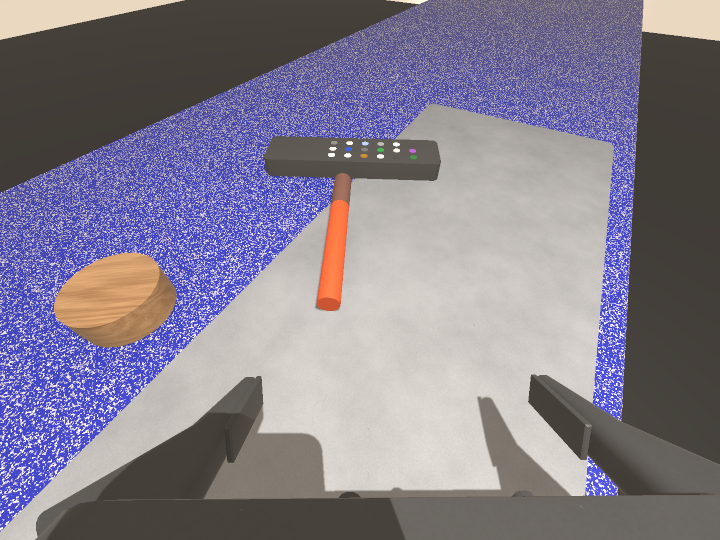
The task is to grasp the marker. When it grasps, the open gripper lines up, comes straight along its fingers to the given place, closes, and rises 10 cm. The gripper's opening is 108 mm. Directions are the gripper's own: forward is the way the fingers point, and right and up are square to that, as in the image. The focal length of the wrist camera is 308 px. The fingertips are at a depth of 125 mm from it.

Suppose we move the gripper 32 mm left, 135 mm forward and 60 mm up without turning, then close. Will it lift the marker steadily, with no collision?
Yes.
